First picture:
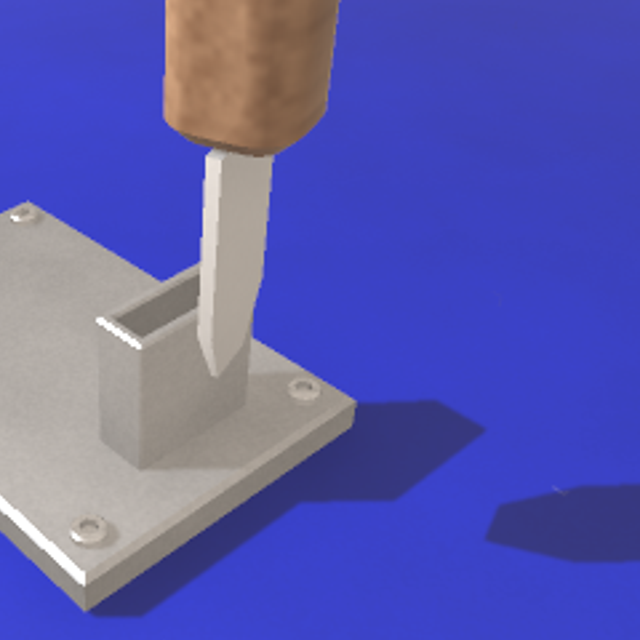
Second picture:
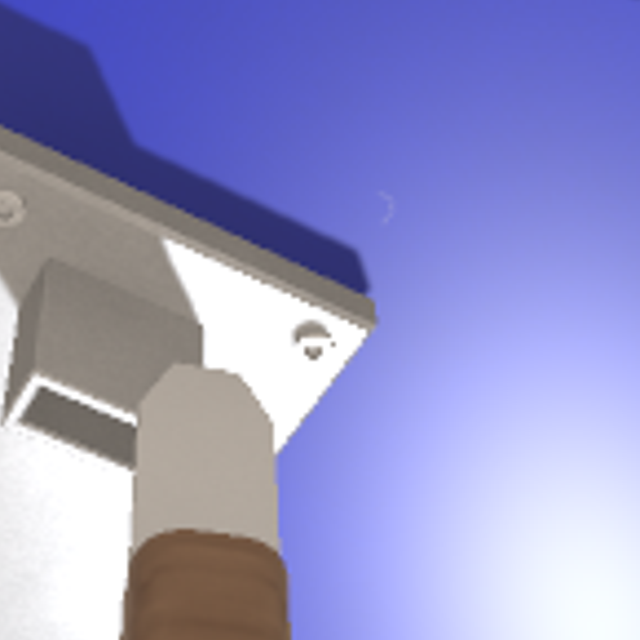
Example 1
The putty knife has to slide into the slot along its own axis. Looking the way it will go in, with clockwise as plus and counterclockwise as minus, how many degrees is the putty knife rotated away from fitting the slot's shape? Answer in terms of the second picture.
-19°
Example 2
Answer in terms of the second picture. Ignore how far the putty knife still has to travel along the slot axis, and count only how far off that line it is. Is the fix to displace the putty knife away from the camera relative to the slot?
Yes
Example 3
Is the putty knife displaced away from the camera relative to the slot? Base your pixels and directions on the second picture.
No
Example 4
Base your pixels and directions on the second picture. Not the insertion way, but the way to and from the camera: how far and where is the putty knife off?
10.4 mm too close to the camera
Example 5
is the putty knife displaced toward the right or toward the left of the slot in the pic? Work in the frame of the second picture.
toward the right
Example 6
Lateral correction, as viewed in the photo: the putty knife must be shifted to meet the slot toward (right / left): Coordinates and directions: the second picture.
Left
